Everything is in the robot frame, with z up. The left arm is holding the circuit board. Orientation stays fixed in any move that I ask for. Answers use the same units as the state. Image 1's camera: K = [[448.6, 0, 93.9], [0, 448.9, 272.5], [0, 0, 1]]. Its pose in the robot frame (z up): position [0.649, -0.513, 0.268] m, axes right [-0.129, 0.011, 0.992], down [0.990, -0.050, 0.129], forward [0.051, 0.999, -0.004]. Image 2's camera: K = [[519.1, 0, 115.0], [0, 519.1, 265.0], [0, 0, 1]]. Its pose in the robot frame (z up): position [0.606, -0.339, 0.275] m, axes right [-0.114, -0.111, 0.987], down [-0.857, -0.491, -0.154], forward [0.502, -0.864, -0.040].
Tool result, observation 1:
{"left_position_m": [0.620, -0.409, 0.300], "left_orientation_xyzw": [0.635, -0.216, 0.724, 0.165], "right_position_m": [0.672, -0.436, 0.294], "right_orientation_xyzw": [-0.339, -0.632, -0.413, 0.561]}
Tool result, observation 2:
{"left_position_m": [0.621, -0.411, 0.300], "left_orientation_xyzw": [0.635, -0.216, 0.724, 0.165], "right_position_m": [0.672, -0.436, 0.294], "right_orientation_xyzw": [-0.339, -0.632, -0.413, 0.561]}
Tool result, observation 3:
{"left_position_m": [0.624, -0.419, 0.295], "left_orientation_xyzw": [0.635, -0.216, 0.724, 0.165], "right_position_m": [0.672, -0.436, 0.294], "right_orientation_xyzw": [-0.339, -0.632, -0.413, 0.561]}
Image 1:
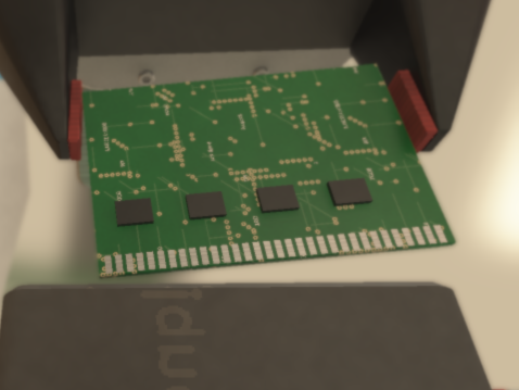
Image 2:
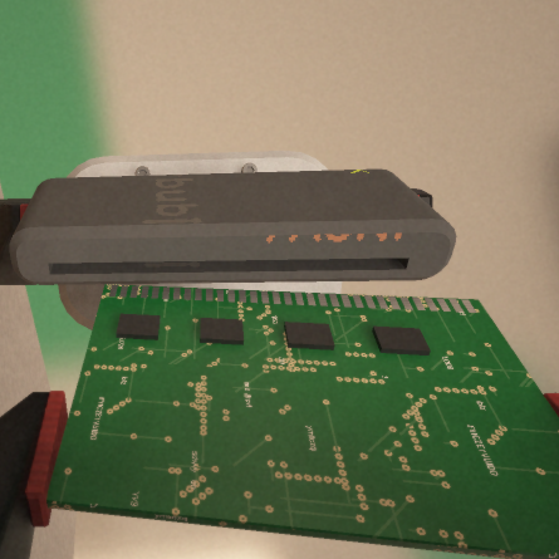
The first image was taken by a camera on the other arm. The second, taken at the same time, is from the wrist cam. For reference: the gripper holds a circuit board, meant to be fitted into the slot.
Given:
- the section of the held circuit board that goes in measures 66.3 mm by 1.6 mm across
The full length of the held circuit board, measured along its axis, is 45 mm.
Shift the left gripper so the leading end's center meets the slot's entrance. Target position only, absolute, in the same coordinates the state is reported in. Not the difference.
[0.631, -0.417, 0.286]
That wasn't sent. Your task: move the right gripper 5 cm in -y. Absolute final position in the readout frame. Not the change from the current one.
[0.672, -0.486, 0.294]
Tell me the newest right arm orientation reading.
[-0.339, -0.632, -0.413, 0.561]
